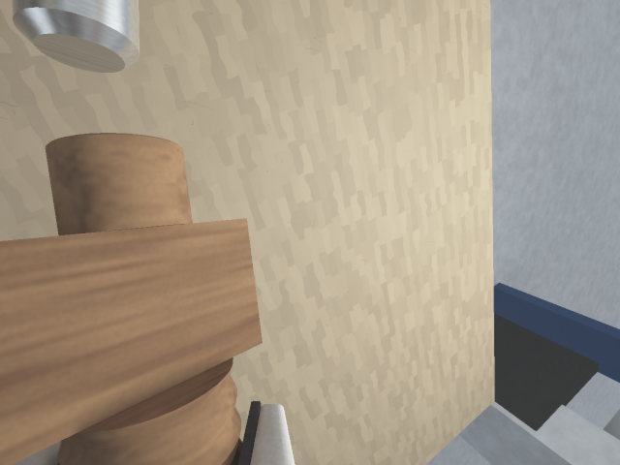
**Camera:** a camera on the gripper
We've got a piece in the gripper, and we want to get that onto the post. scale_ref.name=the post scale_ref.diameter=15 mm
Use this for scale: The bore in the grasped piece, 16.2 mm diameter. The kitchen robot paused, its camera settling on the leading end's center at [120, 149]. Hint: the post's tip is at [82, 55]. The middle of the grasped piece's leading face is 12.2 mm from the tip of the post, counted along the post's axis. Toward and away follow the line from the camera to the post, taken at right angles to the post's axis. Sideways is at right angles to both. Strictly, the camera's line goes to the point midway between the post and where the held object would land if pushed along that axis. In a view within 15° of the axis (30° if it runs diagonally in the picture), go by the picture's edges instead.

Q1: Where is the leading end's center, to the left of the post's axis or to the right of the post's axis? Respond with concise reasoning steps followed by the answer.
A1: Leading end at [120, 149], post at [82, 55]
Gap along the axis ≈ 12.2 mm
Pushed straight on, it lands at [119, 79]
Its miss has a component of 37.0 px to the right
Scale that way ≈ 7.59 px/mm
Offset = 37.0 / 7.59 = 4.9 mm
Answer: right
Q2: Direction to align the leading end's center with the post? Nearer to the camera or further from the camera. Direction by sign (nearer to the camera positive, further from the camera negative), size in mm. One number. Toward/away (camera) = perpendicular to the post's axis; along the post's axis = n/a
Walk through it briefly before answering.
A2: Leading end at [120, 149], post at [82, 55]
Gap along the axis ≈ 12.2 mm
Pushed straight on, it lands at [119, 79]
Its miss has a component of 15.8 px further from the camera
Scale that way ≈ 2.47 px/mm
Offset = 15.8 / 2.47 = 6.4 mm
Answer: 6.4
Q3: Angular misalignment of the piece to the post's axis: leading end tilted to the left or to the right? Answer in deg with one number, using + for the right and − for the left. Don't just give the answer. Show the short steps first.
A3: Leading end at [120, 149]
50 mm back along its center line: [159, 420]
If it were straight, that would be at [126, 422]
The difference has a component of 32.6 px to the right
At about 6.42 px/mm, that's 32.6 / 6.42 = 5.1 mm
Its back end leans asin(5.1 / 50) = 6° that way, so its leading end points to the left
Answer: -6
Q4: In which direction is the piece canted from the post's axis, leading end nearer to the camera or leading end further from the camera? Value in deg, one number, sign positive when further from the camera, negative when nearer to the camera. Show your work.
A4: If it were straight, the piece would be seen about 80° from end-on
It's seen about 76° from end-on
Its back end leans 80 - 76 = 4° nearer to the camera, so its leading end points further from the camera
Answer: 4
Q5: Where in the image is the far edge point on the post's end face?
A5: [84, 70]
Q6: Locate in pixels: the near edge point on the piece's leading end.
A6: [122, 132]
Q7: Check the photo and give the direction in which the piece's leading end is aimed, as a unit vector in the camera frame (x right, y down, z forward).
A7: [-0.12, -0.99, -0.05]
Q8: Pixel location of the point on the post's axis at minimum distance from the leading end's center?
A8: [84, 137]
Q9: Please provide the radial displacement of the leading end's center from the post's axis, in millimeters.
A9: 8.0 mm
